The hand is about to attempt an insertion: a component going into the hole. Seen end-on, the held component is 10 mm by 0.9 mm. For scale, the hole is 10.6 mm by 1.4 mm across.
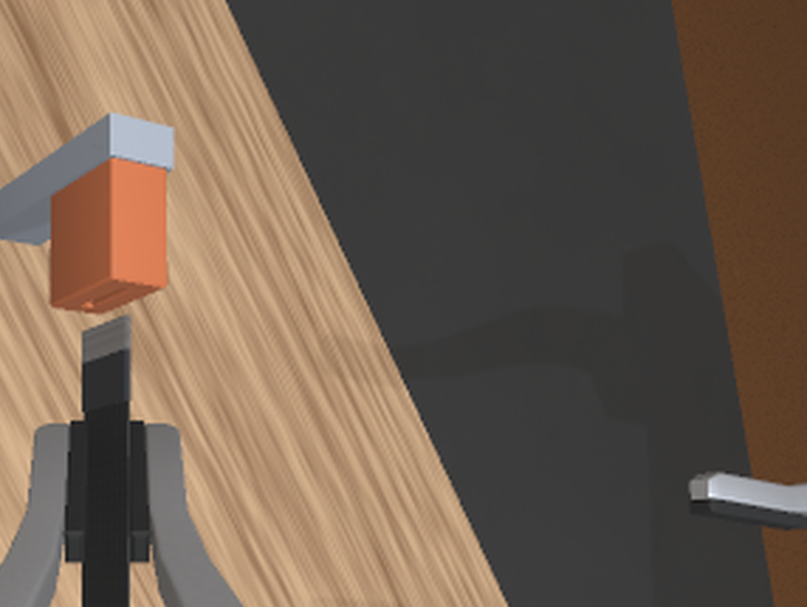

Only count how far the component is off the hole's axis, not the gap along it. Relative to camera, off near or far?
Near

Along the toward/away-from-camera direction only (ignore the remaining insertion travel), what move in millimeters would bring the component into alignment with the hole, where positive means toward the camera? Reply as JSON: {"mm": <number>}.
{"mm": -23.9}

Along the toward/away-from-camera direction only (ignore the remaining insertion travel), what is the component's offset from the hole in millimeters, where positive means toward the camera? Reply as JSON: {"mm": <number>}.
{"mm": 23.9}
